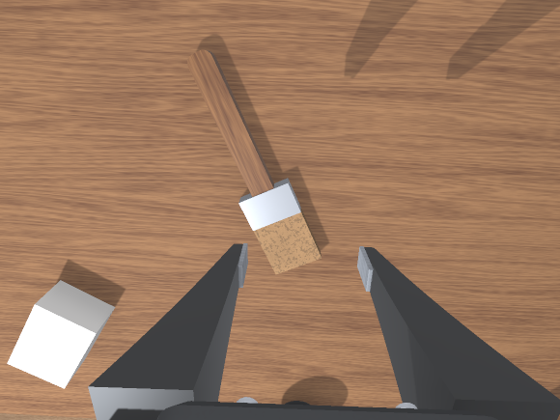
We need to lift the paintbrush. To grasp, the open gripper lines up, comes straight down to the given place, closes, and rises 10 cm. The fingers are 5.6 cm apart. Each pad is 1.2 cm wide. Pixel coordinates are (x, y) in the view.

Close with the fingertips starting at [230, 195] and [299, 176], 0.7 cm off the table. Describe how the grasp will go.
It's held firmly, and lifts cleanly.
